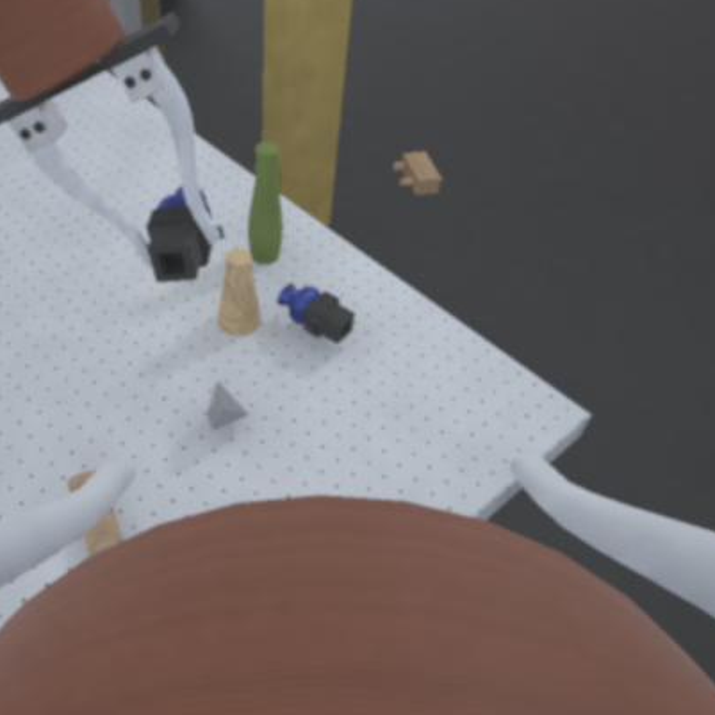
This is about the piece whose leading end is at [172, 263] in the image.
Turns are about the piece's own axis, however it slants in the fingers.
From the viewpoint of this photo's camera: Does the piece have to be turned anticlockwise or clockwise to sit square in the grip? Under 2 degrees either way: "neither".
anticlockwise
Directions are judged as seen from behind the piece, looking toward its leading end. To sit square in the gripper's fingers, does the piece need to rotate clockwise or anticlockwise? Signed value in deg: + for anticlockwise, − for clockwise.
-18
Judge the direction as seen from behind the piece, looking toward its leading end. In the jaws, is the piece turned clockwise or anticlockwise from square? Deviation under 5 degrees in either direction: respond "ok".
anticlockwise
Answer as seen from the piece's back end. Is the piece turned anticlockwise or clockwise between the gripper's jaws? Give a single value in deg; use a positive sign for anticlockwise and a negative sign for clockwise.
18
